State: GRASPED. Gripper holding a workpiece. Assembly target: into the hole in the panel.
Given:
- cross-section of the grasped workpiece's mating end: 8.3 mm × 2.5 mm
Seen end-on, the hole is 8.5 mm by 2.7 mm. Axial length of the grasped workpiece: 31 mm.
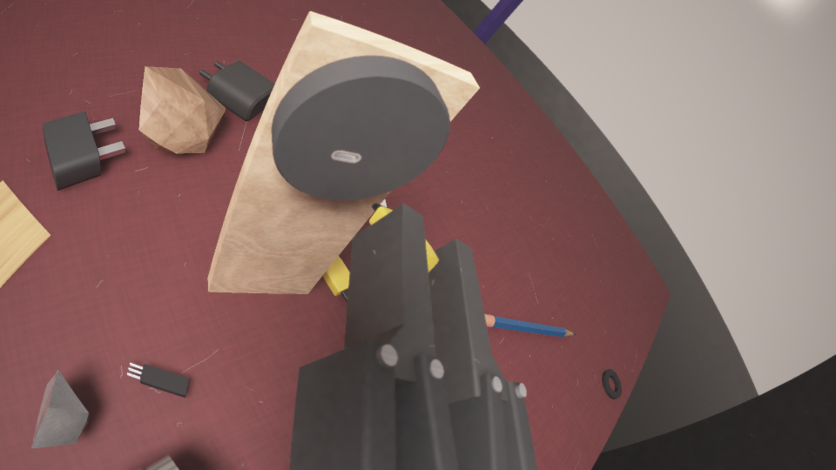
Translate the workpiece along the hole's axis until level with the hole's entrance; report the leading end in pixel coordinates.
(378, 199)

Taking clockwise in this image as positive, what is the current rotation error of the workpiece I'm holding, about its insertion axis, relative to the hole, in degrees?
+15°

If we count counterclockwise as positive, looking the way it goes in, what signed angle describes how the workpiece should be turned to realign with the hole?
15°

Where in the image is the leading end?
(380, 207)

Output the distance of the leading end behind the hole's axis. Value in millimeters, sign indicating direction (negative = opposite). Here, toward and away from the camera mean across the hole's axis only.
28.2

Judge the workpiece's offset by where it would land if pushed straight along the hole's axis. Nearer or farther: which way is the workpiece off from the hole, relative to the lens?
Farther

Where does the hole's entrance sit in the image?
(346, 156)

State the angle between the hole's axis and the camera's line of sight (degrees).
49

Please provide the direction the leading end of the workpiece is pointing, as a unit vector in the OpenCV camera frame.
[-0.48, -0.62, 0.62]

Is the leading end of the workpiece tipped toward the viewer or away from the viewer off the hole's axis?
Away

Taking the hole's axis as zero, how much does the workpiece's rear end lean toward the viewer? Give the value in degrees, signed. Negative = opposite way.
14

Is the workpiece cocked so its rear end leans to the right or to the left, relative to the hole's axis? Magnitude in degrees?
14° right

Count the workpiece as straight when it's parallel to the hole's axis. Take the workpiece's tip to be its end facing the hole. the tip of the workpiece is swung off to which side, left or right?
left

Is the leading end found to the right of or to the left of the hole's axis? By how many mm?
6.9 mm right

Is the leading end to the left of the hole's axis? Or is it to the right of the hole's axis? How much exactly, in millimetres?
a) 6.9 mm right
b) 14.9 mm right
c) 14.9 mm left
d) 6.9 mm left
a

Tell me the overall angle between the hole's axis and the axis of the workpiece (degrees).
20
